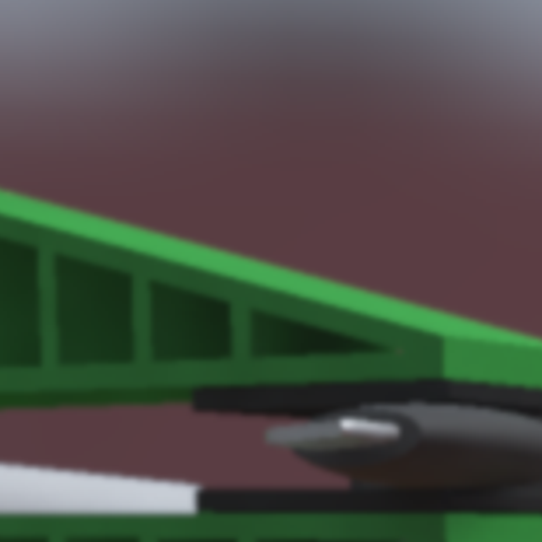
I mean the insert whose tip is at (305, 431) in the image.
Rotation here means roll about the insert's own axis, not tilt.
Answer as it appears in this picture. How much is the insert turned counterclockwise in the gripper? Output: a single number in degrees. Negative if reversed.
6
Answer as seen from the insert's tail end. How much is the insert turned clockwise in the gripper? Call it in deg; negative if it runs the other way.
6
